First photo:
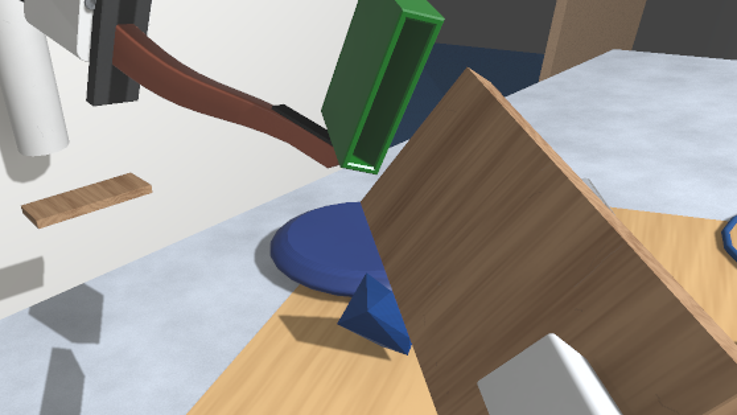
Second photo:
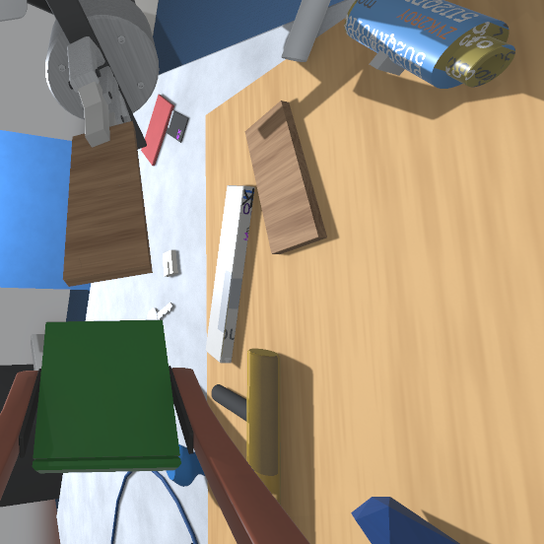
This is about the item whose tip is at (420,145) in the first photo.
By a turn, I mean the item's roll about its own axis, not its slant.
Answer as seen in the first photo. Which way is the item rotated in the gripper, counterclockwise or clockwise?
counterclockwise
